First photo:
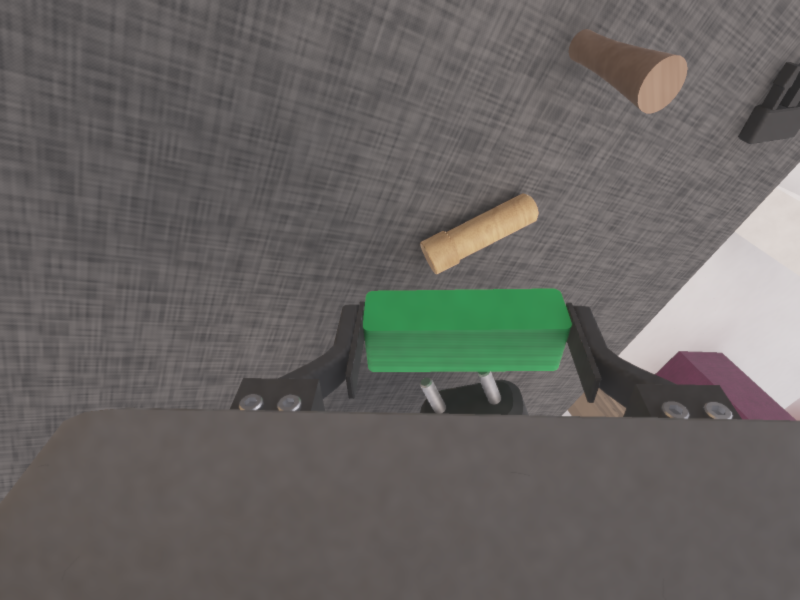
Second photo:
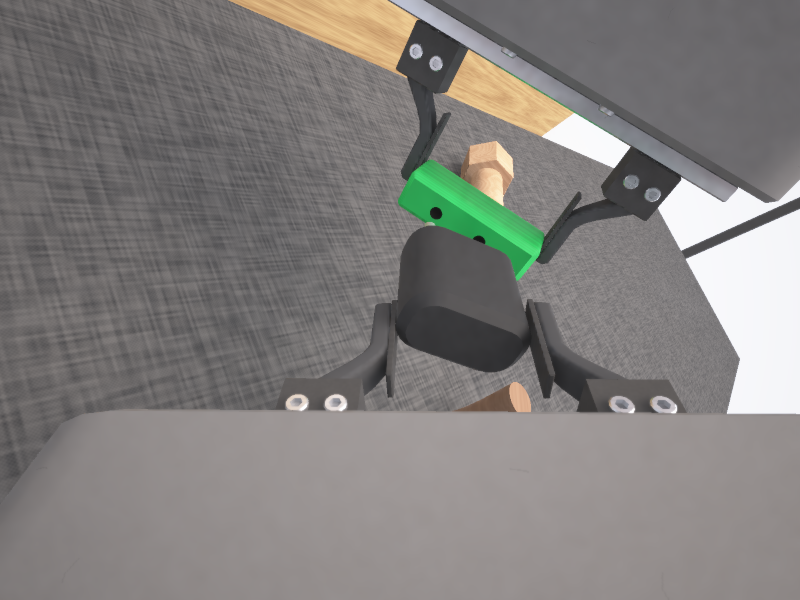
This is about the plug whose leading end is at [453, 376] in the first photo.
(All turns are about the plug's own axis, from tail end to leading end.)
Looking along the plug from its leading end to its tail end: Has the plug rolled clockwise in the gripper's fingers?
no
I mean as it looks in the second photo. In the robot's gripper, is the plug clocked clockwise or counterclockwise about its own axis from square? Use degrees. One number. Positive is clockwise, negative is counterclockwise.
26
